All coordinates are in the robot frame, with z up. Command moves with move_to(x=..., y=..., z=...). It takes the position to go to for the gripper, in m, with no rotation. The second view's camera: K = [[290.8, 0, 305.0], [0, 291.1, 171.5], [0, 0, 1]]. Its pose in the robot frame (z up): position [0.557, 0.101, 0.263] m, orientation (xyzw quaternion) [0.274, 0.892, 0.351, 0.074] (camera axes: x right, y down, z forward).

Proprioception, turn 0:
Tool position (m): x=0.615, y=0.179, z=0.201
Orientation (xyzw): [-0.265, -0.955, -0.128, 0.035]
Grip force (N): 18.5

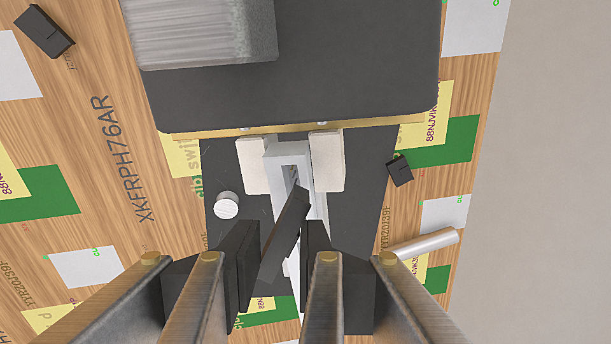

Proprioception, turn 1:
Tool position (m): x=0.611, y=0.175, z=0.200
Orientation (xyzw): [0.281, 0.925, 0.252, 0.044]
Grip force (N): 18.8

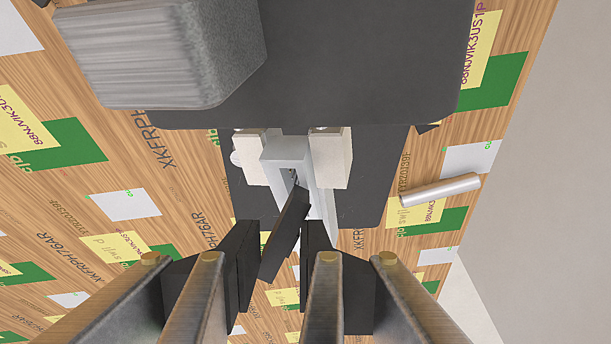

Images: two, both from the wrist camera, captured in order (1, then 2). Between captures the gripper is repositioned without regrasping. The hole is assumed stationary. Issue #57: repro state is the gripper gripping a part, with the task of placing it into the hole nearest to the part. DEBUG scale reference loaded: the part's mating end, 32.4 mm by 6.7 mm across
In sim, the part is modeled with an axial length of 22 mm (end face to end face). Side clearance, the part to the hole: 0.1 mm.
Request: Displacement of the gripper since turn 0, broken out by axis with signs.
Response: x=-0.004, y=-0.004, z=-0.001
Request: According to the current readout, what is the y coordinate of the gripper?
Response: 0.175 m
